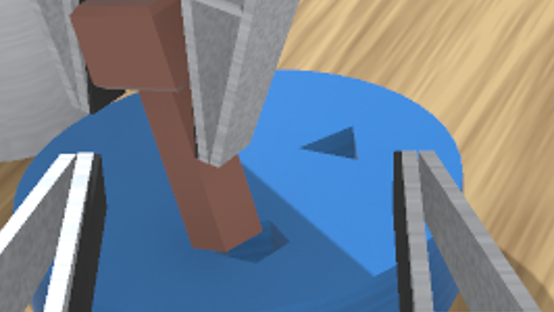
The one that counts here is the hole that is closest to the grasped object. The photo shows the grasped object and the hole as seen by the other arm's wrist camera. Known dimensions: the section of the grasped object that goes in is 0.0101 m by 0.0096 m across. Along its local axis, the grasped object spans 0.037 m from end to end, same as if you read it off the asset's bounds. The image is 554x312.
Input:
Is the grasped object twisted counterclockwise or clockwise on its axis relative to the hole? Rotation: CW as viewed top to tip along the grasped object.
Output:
Clockwise
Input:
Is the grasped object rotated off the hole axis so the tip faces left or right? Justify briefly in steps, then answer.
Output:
Tip at [228, 233]
30 mm back along its center line: [162, 36]
If it were straight, that would be at [202, 41]
The difference has a component of 40.2 px left
At about 7.8 px/mm, that's 40.2 / 7.8 = 5.2 mm
Its top leans asin(5.2 / 30) = 10° that way, so its tip points right
=> Right
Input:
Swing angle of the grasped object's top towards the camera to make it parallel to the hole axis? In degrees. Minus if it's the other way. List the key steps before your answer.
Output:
If it were straight, the grasped object would be seen about 56° from end-on
It's seen about 65° from end-on
Its top leans 65 - 56 = 9° away from the camera, so its tip points towards the camera
=> 9
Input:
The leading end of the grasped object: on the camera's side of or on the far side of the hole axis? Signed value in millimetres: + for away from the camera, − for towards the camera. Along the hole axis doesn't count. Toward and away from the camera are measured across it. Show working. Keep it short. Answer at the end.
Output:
Tip at [228, 233], hole at [251, 241]
Gap along the axis ≈ 1.2 mm
Pushed straight in, it lands at [229, 241]
Its miss has a component of 2.5 px away from the camera
Scale that way ≈ 4.08 px/mm
Offset = 2.5 / 4.08 = 0.6 mm
=> 0.6
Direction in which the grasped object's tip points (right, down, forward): [0.25, 0.87, 0.43]
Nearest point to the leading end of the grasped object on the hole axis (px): [250, 233]
